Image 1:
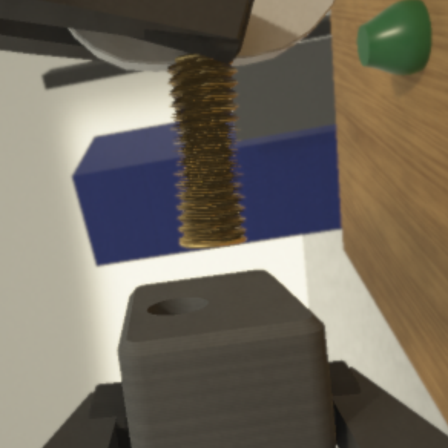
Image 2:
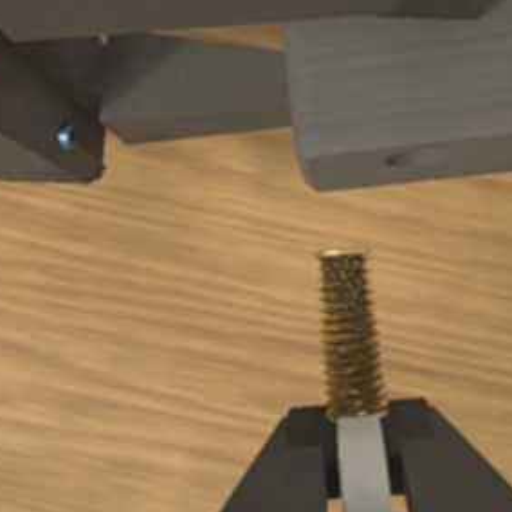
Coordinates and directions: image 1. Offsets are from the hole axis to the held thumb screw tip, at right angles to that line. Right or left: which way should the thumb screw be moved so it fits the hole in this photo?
left
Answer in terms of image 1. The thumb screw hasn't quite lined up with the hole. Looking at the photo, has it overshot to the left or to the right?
It has overshot to the right.
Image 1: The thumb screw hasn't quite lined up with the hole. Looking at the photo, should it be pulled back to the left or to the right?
It should be pulled back to the left.
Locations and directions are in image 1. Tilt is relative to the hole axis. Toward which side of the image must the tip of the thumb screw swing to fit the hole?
Right
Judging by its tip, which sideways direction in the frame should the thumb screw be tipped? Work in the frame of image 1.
Right
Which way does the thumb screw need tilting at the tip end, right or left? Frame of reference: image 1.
Right
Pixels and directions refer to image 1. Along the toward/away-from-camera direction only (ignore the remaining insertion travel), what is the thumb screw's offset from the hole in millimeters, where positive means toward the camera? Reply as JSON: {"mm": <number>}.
{"mm": 12.9}
